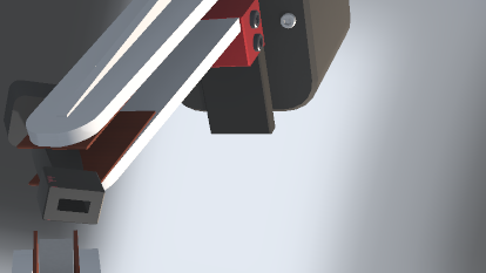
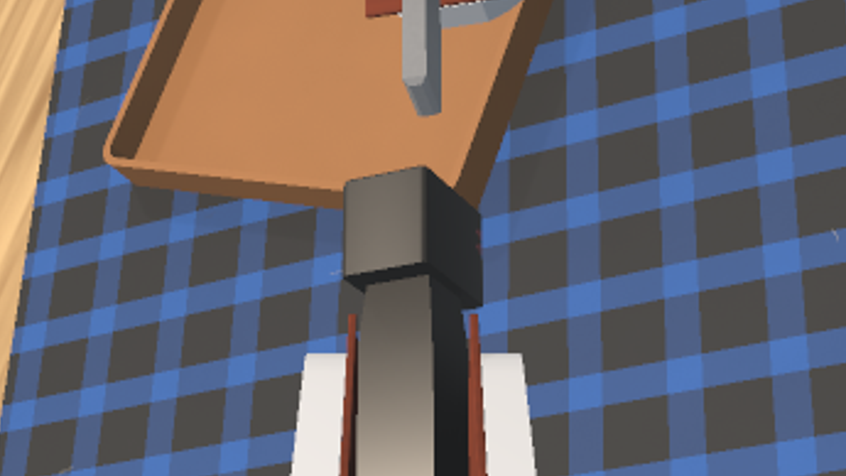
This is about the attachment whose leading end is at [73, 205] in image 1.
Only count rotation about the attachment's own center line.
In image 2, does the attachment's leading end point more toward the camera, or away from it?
away

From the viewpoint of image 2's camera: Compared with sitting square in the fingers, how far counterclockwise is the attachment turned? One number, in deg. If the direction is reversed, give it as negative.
26
